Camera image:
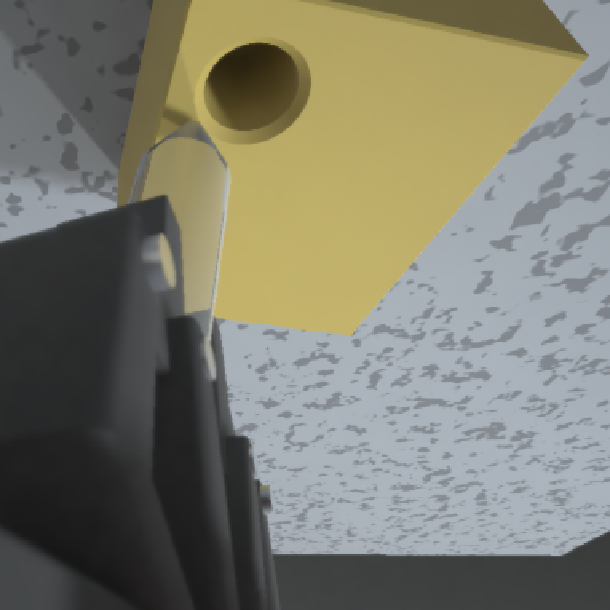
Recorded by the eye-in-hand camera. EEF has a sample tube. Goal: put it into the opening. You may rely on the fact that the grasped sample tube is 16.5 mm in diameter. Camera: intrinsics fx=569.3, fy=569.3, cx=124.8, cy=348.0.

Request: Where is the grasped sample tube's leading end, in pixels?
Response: (193, 130)
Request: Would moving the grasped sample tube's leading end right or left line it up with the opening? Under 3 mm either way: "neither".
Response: Right
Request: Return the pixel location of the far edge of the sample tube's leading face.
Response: (194, 139)
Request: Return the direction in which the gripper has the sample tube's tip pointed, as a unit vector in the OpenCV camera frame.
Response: [0.19, -0.80, 0.57]
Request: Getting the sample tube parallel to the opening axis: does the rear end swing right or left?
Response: Right
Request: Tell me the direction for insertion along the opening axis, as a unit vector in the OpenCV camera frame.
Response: [0.03, -0.82, 0.57]
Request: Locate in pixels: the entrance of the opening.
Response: (251, 95)
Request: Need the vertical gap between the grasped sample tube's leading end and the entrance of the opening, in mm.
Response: 1.5
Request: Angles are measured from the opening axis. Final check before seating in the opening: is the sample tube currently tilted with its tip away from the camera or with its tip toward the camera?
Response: It is tilted with its tip 3° away from the camera.
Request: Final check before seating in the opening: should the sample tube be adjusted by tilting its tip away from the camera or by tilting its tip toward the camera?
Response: It should be adjusted by tilting its tip 3° toward the camera.
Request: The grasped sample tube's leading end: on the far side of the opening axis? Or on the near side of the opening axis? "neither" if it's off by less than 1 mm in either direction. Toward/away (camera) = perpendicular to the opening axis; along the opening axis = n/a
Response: Far side
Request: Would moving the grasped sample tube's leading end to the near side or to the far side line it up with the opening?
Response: Near side
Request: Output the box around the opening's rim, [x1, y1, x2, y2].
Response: [204, 48, 300, 136]
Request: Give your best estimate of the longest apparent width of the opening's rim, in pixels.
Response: 100
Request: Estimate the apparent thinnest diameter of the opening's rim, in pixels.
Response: 83
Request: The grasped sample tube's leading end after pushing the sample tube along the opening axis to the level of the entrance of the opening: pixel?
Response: (192, 125)
